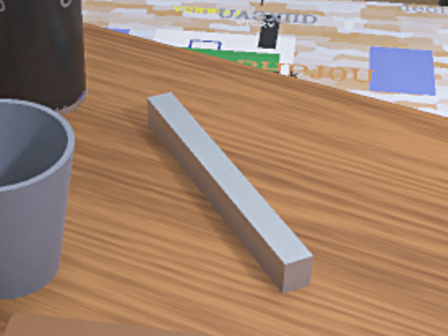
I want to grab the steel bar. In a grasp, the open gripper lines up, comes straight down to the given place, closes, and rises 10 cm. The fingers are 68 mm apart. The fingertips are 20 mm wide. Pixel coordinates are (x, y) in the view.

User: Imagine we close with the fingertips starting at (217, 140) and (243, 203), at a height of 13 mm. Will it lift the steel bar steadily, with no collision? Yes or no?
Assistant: No
